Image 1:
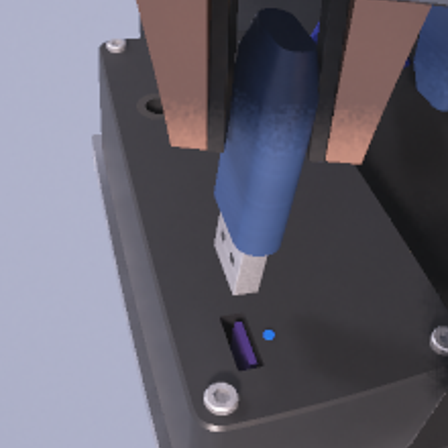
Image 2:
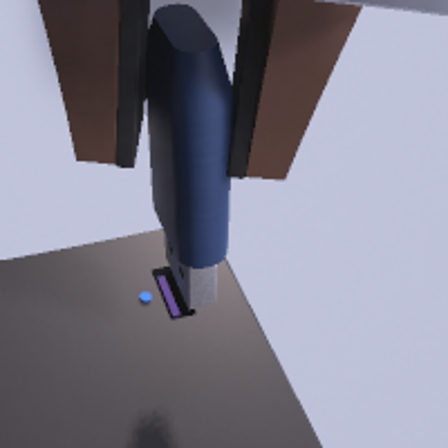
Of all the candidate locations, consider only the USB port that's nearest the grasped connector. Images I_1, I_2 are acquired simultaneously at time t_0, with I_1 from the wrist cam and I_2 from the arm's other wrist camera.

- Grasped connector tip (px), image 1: x=235, y=267
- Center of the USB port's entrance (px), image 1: x=241, y=341
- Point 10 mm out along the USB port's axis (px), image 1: x=247, y=308
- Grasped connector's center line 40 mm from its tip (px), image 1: x=277, y=70
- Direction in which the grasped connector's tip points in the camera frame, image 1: [-0.13, 0.83, 0.54]
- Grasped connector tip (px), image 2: x=190, y=279
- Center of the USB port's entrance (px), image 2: x=173, y=291
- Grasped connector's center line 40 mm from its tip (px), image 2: x=185, y=70
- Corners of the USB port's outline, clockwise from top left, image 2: x=150, y=269, x=175, y=264, x=197, y=314, x=171, y=320
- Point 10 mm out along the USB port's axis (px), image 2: x=175, y=254
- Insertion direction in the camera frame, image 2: [0.01, 0.82, 0.57]
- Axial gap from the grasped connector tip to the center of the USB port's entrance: 12 mm
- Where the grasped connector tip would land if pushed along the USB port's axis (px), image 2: x=186, y=323
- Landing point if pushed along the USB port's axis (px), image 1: x=229, y=308

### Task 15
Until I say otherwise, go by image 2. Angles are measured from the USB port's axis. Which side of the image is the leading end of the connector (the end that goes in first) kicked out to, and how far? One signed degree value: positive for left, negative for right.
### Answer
-3°

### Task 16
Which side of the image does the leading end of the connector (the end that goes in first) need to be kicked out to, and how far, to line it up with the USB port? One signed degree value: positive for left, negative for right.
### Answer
3°

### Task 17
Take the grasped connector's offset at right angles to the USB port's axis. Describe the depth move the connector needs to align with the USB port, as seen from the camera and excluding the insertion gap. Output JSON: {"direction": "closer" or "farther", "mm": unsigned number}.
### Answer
{"direction": "farther", "mm": 7}

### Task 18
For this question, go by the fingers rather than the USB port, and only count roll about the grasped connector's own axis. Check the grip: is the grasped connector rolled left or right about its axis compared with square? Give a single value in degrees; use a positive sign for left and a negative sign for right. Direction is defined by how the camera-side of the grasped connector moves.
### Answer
-23

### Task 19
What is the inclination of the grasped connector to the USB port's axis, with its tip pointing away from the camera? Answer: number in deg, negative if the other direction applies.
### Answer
1

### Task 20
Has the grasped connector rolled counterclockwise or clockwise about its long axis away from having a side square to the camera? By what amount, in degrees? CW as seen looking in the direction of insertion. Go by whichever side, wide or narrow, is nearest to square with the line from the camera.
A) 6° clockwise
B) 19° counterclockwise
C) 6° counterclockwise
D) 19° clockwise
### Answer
B

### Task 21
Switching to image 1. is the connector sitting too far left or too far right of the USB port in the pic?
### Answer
too far left

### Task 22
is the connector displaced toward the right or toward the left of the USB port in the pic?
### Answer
toward the left
